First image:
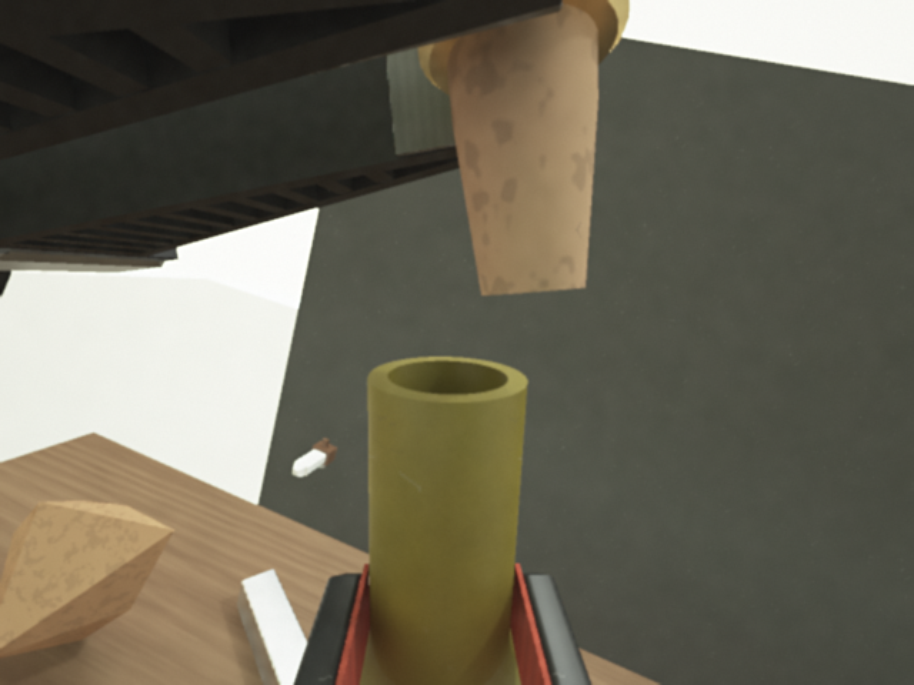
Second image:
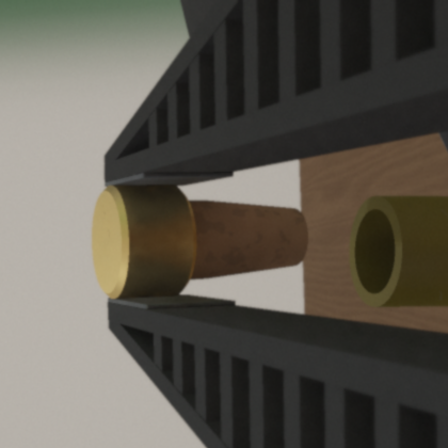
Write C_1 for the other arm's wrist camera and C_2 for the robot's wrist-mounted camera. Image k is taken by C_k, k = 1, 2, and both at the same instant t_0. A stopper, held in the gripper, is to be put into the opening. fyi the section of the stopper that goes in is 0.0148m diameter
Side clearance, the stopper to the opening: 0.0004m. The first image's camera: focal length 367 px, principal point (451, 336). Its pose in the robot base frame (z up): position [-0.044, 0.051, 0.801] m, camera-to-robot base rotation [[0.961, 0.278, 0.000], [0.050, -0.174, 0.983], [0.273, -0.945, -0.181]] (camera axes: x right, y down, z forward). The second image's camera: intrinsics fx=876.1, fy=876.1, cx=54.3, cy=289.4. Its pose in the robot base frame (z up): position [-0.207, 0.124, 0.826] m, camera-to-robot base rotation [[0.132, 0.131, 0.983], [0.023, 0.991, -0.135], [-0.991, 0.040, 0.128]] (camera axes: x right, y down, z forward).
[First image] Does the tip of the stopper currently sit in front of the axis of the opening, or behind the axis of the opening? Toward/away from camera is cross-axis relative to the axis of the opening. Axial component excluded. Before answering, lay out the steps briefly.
The first image: tip at (531, 291), opening at (448, 374)
The second image: tip at (293, 237), opening at (373, 251)
Let g be the gap along the axis, d the offset away from the first image's camera, and s the offset to the right in the first image
s ≈ 9.5 mm
In the first image it looks 9.6 mm out along the axis: 0.96 g + 0.28 d - 0.03 s = 9.6
In the second image it looks -2.8 mm across the axis (down is positive): 0.99 d + 0.13 s = -2.8
Solving: g = 11.5 mm, d = -4.1 mm
=> in front

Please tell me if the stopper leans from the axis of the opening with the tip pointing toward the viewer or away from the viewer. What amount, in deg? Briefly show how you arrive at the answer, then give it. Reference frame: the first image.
Tip at (531, 291)
20 mm back along its center line: (521, 99)
If it were straight, that would be at (545, 93)
The difference has a component of 4.0 px away from the viewer
At about 4.68 px/mm, that's 4.0 / 4.68 = 0.9 mm
Its rear end leans asin(0.9 / 20) = 3° that way, so its tip points toward the viewer
=> 3° toward

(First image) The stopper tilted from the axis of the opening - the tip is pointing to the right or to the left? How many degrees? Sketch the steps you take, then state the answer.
Tip at (531, 291)
20 mm back along its center line: (521, 99)
If it were straight, that would be at (545, 93)
The difference has a component of 23.1 px to the left
At about 9.83 px/mm, that's 23.1 / 9.83 = 2.3 mm
Its rear end leans asin(2.3 / 20) = 7° that way, so its tip points to the right
=> 7° right

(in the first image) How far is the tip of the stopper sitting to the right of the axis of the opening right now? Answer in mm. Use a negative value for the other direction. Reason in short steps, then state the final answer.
Tip at (531, 291), opening at (448, 374)
Gap along the axis ≈ 11.4 mm
Pushed straight in, it lands at (524, 389)
Its miss has a component of 77.3 px to the right
Scale that way ≈ 8.13 px/mm
Offset = 77.3 / 8.13 = 9.5 mm
=> +9.5

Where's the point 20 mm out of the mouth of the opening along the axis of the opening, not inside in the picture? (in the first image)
(453, 214)

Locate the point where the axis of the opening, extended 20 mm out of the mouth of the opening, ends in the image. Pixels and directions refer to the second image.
(268, 251)

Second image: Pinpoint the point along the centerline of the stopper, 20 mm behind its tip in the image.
(196, 239)

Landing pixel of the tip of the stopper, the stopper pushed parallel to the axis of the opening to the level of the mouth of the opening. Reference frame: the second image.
(349, 237)

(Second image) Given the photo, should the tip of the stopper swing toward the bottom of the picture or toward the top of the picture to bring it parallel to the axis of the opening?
down

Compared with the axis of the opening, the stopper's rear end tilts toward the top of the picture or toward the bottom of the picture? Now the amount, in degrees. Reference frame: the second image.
2° down
